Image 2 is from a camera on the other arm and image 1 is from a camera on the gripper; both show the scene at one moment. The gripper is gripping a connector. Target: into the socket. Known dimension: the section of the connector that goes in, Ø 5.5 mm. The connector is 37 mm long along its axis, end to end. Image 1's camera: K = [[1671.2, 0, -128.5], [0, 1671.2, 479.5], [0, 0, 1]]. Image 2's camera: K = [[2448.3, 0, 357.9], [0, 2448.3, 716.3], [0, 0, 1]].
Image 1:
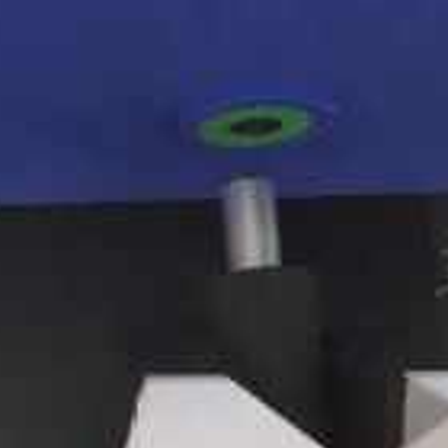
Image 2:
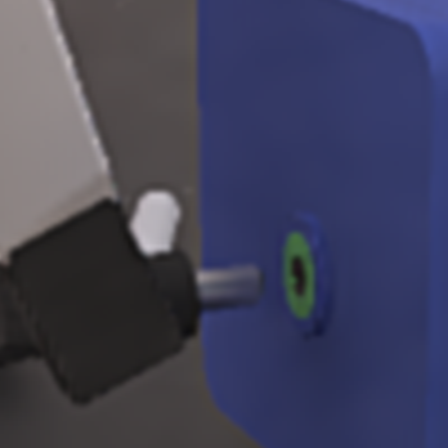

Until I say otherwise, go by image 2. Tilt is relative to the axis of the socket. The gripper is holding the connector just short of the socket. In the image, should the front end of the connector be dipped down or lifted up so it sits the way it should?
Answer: down
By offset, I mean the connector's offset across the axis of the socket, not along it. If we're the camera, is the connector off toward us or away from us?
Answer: away from us
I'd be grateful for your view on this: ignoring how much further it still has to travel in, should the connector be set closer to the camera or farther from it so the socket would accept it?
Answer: closer
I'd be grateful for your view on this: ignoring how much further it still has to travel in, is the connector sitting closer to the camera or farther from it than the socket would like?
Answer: farther
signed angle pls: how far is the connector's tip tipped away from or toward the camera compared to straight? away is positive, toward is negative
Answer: +2°
